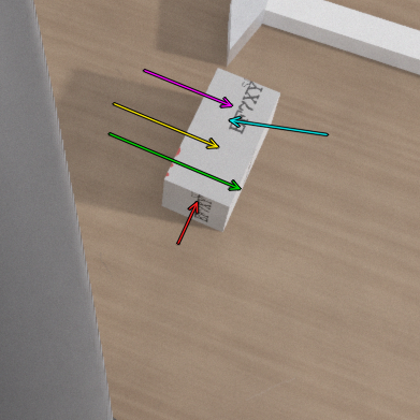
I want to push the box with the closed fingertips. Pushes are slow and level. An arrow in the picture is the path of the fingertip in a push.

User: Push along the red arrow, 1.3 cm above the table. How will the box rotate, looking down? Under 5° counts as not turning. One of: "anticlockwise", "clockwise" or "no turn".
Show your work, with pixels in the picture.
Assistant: The push goes from (178, 243) to (196, 202).
In the picture, it goes mostly up.
The center of mass is at (220, 150). Projected to the push's height, it's at (219, 154).
The push's line passes through the center of mass.
Pushing up, through the center of mass, slides it with almost no turn.
Answer: no turn
